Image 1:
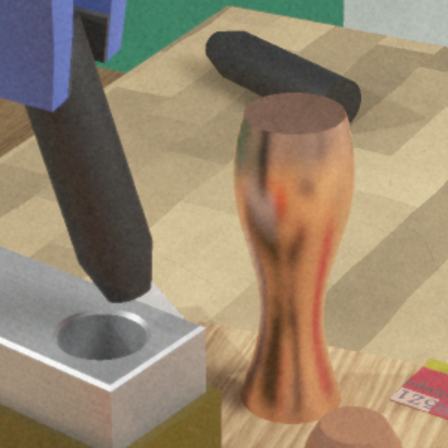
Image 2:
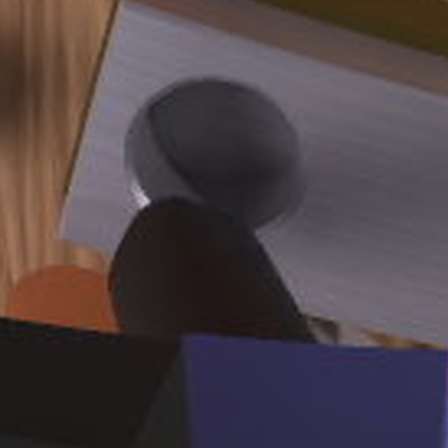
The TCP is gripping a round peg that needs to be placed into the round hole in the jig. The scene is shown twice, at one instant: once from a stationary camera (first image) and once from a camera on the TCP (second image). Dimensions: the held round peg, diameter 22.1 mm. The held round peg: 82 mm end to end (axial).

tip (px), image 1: (129, 292)
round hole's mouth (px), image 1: (101, 334)
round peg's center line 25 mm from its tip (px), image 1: (103, 213)
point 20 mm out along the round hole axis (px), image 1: (99, 272)
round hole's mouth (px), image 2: (216, 163)
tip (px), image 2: (172, 238)
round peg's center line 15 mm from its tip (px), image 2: (192, 286)
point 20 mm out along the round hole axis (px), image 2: (202, 219)
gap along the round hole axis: 10.8 mm
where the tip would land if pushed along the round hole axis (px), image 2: (181, 207)
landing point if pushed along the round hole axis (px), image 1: (130, 324)
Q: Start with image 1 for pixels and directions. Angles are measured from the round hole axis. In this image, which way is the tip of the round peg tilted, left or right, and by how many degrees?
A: Right, 15 degrees
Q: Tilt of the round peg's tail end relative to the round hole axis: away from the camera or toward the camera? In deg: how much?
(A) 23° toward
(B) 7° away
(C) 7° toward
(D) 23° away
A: B
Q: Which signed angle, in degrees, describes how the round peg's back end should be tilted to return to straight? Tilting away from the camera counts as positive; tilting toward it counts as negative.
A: -7°
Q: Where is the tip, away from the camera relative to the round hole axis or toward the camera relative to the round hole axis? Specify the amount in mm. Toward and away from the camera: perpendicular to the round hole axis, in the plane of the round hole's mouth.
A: 4.8 mm away
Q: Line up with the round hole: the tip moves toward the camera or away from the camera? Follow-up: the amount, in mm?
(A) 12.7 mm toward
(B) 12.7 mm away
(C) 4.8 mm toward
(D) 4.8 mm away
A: C
